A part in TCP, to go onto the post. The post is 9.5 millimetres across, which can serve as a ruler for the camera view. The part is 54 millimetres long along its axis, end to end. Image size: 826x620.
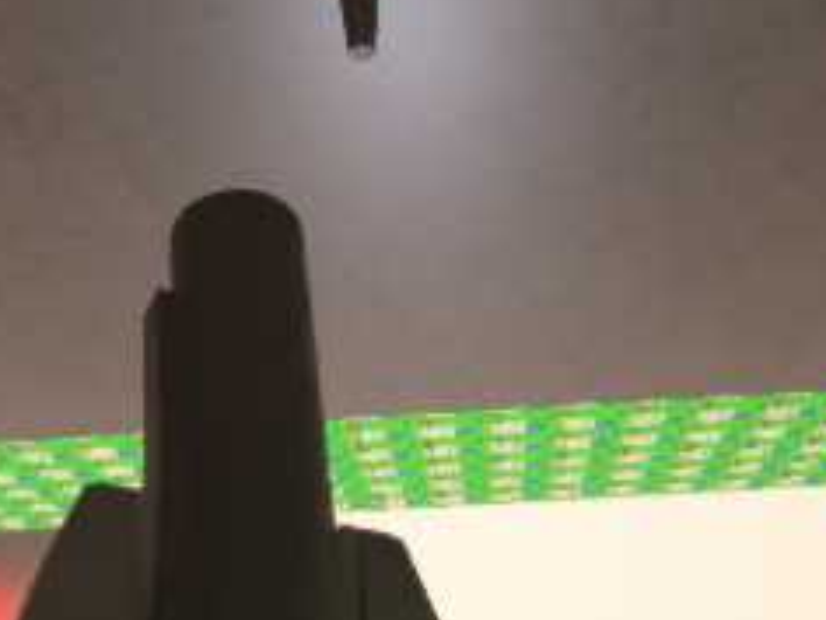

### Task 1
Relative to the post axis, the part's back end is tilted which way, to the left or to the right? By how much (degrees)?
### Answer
4° right
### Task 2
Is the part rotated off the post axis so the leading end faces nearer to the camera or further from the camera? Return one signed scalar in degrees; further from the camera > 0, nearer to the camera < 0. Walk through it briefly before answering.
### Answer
If it were straight, the part would be seen about 64° from end-on
It's seen about 43° from end-on
Its back end leans 64 - 43 = 21° nearer to the camera, so its leading end points further from the camera
Answer: 21
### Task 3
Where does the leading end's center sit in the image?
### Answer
[236, 237]
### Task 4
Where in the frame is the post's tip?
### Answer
[362, 53]
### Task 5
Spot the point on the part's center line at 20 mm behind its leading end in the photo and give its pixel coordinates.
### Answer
[247, 397]
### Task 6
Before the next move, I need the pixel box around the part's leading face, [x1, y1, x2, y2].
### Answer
[170, 186, 302, 283]
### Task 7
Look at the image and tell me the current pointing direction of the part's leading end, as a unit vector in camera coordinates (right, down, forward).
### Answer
[-0.05, -0.82, 0.57]
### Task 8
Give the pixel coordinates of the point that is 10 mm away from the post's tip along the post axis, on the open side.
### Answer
[367, 136]
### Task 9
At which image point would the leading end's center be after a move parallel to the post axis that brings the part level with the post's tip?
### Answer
[235, 61]
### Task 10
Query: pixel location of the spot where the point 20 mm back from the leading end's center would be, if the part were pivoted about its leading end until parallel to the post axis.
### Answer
[237, 436]
